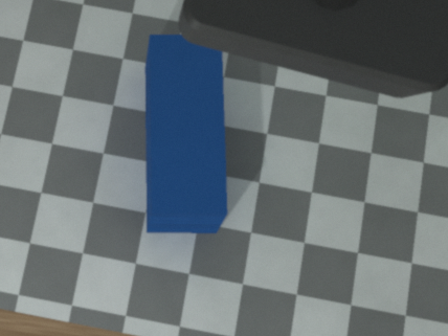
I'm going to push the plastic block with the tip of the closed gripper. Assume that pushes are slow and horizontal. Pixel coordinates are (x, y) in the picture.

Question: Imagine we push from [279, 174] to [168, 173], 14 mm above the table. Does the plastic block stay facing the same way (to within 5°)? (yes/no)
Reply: no
